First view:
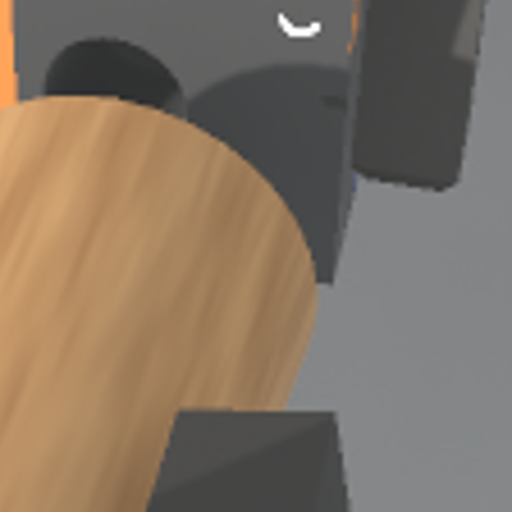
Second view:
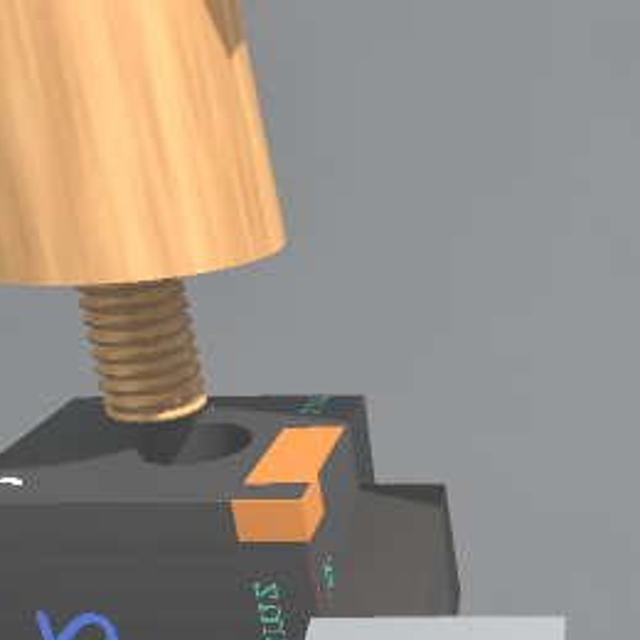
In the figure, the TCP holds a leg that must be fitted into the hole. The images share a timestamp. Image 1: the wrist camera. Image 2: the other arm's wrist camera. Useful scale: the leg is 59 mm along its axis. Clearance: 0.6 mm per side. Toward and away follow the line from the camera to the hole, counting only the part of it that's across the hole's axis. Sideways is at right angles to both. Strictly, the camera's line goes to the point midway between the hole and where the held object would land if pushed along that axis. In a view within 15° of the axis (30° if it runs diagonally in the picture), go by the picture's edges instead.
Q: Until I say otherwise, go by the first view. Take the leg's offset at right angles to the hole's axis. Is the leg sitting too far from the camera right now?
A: Yes

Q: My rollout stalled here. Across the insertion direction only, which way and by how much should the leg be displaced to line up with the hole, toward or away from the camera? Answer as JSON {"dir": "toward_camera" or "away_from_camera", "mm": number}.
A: {"dir": "toward_camera", "mm": 1.4}

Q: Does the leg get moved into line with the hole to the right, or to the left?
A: left

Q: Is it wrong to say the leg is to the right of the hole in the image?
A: No

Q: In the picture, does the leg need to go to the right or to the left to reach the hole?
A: It needs to go to the left.
